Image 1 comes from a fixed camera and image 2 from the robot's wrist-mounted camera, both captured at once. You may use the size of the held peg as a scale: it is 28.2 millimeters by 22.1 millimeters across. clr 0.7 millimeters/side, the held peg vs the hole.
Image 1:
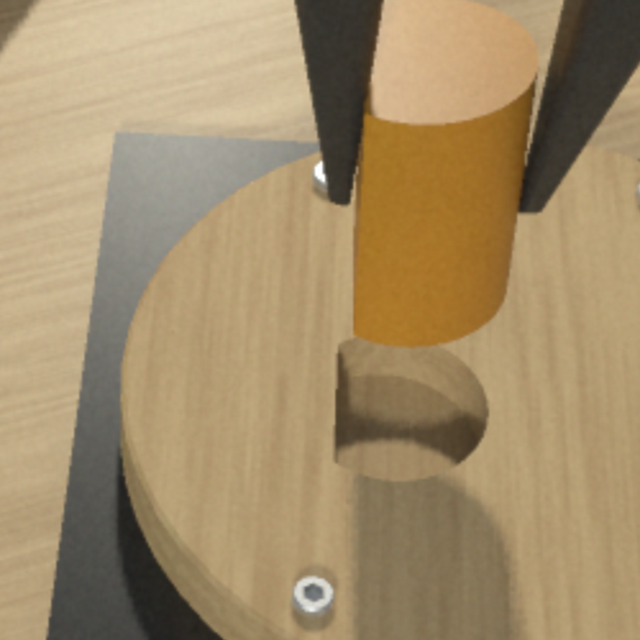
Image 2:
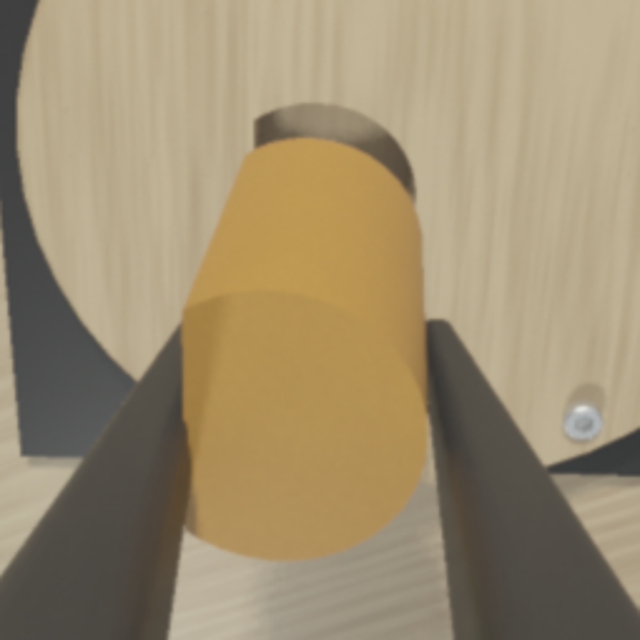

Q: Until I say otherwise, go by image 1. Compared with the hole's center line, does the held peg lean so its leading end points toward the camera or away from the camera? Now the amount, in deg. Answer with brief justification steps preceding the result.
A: If it were straight, the held peg would be seen about 45° from end-on
It's seen about 50° from end-on
Its back end leans 50 - 45 = 5° away from the camera, so its leading end points toward the camera
Answer: 5 deg toward

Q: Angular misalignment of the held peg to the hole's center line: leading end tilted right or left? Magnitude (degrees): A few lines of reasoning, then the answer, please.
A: Leading end at (409, 281)
30 mm back along its center line: (423, 106)
If it were straight, that would be at (441, 119)
The difference has a component of 20.2 px left
At about 7.63 px/mm, that's 20.2 / 7.63 = 2.6 mm
Its back end leans asin(2.6 / 30) = 5° that way, so its leading end points right
Answer: 5 deg right

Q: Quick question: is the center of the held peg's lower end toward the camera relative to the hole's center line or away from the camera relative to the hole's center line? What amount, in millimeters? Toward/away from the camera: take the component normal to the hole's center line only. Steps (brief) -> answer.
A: Image 1: leading end at (409, 281), hole at (392, 405)
Image 2: leading end at (309, 244), hole at (313, 196)
Let g be the gap along the axis, d the offset away from image 1's camera, and s the offset to the right in image 1
s ≈ -1.2 mm
In image 1 it looks 18.0 mm out along the axis: 0.66 g + 0.75 d = 18.0
In image 2 it looks 6.0 mm out along the axis: 0.49 g - 0.86 d + 0.13 s = 6.0
Solving: g = 21.5 mm, d = 5.1 mm
Answer: 5.1 mm away
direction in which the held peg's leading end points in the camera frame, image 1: [0.09, 0.60, 0.79]
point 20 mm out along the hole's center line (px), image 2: (311, 273)
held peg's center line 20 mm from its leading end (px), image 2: (291, 329)
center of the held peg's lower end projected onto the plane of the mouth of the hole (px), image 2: (311, 164)
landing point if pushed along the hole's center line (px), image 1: (389, 379)
